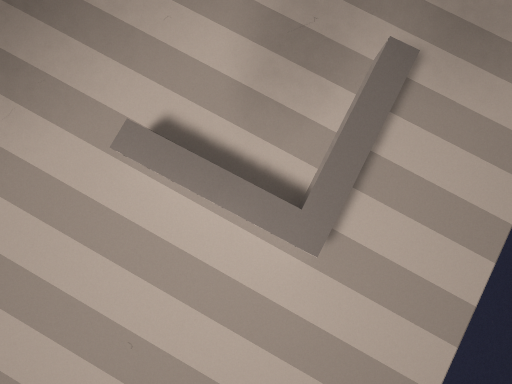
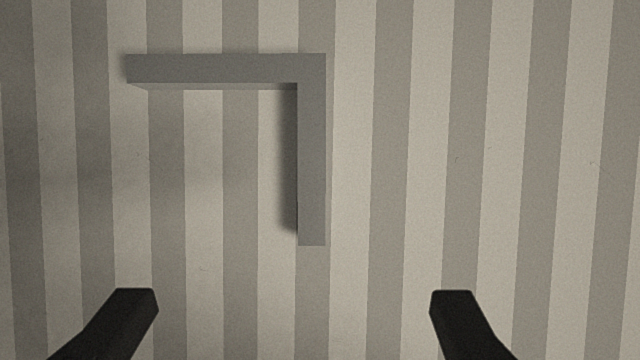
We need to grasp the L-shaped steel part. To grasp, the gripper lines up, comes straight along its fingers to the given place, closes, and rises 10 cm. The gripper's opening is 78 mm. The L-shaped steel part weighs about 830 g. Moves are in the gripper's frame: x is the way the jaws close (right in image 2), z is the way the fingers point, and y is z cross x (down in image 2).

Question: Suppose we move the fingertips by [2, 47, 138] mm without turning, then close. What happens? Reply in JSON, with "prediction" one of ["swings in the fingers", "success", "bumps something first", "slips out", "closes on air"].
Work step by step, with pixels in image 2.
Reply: Open fingertips: [262, 207] and [370, 207]
Their height above the table: 6 mm
Way in: clear.
The fingers overlap it by 21 mm from their tips.
Width at the pads: 18 mm
Once gripped, the pads press on it head-on.
Weight: about 830 g
Center of mass: [268, 115]
That's more twist than the pads can resist.
Answer: {"prediction": "swings in the fingers"}
